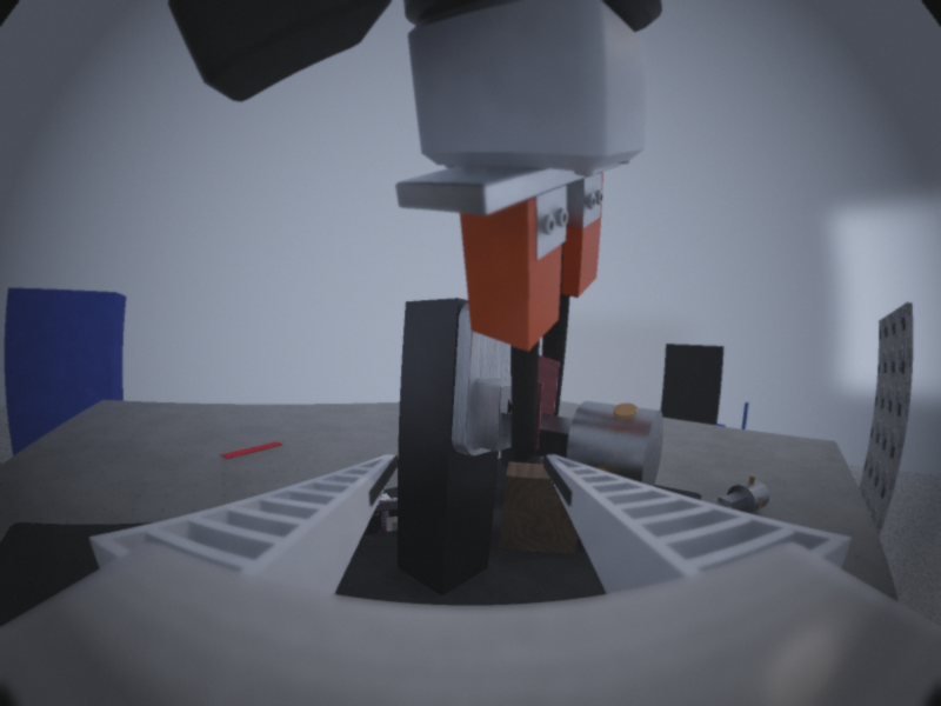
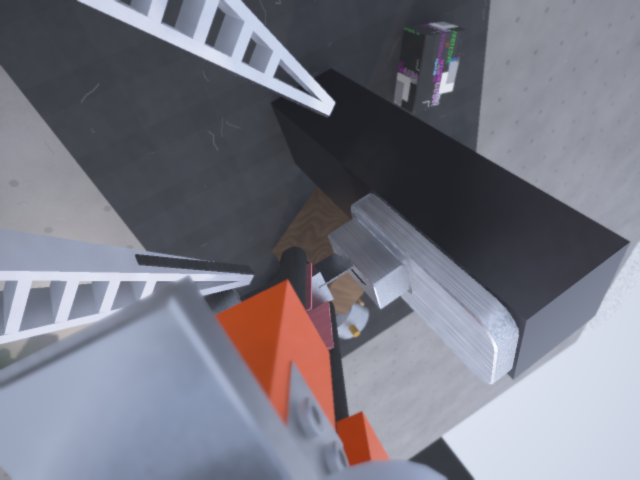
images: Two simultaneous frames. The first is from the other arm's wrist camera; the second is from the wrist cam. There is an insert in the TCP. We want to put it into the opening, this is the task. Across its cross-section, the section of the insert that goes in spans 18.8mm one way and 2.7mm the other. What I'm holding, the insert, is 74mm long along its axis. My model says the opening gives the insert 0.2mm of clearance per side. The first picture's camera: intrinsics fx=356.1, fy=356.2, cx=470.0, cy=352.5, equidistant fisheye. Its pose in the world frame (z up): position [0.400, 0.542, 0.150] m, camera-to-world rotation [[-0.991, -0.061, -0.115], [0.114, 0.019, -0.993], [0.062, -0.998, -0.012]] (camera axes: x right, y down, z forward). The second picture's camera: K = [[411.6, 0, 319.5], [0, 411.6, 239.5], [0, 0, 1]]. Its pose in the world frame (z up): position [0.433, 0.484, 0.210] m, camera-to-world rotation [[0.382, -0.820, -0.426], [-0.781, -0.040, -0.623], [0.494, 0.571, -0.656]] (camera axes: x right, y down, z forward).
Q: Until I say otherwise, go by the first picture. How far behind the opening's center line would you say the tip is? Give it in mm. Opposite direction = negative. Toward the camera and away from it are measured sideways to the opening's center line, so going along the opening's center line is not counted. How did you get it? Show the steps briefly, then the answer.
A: The first picture: tip at (505, 426), opening at (508, 417)
The second picture: tip at (345, 261), opening at (353, 271)
Let g be the gap along the axis, d the offset away from the first picture's camera, and s the offset downward in the first picture
s ≈ 4.8 mm
In the first picture it looks -0.4 mm out along the axis: 0.85 g + 0.53 d - 0.01 s = -0.4
In the second picture it looks 0.4 mm out along the axis: 0.98 g + 0.17 d + 0.07 s = 0.4
Solving: g = 0.3 mm, d = -1.1 mm
Final answer: -1.1
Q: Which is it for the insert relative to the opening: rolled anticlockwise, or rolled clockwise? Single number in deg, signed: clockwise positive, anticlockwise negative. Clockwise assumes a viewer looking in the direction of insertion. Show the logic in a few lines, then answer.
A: Across its tip, its midline runs from (502, 412) to (508, 440)
Matched to the opening, that would run from (507, 409) to (504, 443)
So it's rolled about 25° anticlockwise
Final answer: -25
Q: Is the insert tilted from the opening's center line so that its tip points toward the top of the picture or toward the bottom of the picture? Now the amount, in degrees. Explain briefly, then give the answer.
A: Tip at (505, 426)
50 mm back along its center line: (599, 447)
If it were straight, that would be at (602, 445)
The difference has a component of 1.7 px toward the bottom of the picture
At about 2.36 px/mm, that's 1.7 / 2.36 = 0.7 mm
Its tail end leans asin(0.7 / 50) = 1° that way, so its tip points toward the top of the picture
Final answer: Up, 1 degree
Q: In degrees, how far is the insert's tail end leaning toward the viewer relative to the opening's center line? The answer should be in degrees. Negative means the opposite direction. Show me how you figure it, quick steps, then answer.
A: Tip at (505, 426)
50 mm back along its center line: (599, 447)
If it were straight, that would be at (602, 445)
The difference has a component of 1.7 px toward the viewer
At about 0.67 px/mm, that's 1.7 / 0.67 = 2.5 mm
Its tail end leans asin(2.5 / 50) = 3° that way, so its tip points away from the viewer
Final answer: 3
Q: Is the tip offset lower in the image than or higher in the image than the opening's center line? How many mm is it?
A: Lower, 4.8 mm
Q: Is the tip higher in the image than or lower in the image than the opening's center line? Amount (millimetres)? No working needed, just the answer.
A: Lower, 4.8 mm
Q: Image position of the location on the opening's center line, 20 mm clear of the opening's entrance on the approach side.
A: (543, 424)
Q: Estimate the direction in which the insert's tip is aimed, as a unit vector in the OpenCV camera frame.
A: [-0.73, -0.06, 0.68]
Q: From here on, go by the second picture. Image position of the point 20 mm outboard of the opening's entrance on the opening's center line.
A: (310, 299)
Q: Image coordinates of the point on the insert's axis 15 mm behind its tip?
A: (313, 281)
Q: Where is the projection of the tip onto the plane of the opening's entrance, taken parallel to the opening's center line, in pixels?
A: (345, 261)
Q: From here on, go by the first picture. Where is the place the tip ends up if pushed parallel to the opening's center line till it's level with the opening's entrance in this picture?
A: (505, 426)
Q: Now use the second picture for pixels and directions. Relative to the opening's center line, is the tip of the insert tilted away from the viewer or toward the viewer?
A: Away
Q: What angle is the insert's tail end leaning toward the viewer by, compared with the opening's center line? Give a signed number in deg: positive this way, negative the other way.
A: 2
